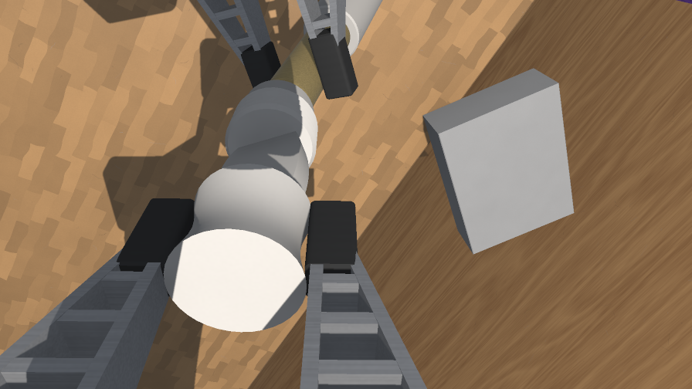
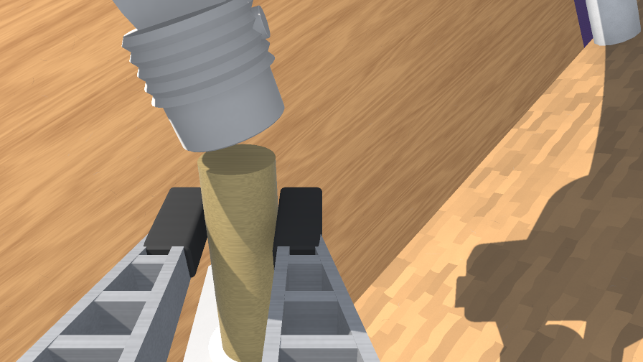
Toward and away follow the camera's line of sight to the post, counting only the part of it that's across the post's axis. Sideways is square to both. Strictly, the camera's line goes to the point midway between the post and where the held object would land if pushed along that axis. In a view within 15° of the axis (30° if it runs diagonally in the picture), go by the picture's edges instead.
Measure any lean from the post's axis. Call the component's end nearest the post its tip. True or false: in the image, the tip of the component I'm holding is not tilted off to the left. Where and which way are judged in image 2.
True
